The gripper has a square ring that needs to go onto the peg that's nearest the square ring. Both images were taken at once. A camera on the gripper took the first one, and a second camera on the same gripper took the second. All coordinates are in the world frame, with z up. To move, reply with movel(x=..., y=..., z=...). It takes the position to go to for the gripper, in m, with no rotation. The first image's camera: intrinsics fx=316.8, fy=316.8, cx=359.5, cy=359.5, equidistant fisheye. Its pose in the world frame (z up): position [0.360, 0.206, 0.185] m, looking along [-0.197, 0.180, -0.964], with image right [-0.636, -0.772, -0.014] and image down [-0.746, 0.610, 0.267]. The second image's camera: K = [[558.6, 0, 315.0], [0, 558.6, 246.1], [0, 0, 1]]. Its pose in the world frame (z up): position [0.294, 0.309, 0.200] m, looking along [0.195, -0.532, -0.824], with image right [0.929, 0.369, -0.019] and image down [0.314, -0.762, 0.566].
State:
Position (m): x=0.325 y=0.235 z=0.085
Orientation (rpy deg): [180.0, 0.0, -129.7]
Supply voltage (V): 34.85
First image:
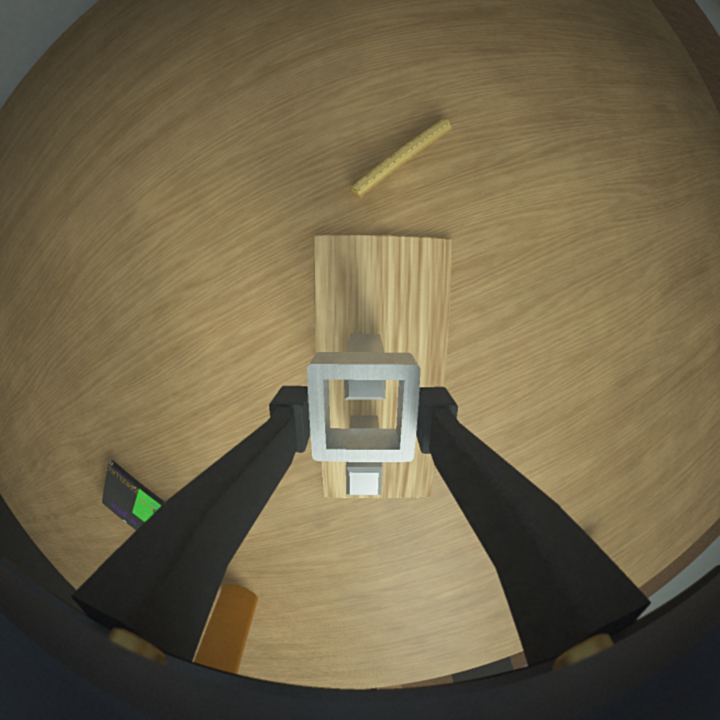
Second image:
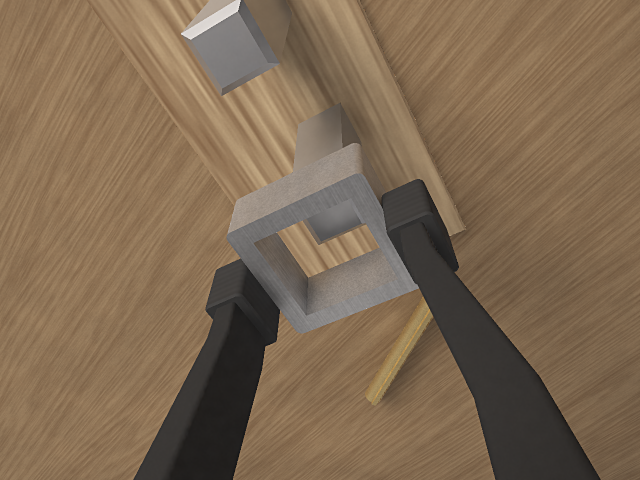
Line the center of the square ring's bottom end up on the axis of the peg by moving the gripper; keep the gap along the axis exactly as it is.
movel(x=0.327, y=0.233, z=0.085)
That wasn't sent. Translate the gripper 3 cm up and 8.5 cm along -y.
movel(x=0.325, y=0.150, z=0.115)
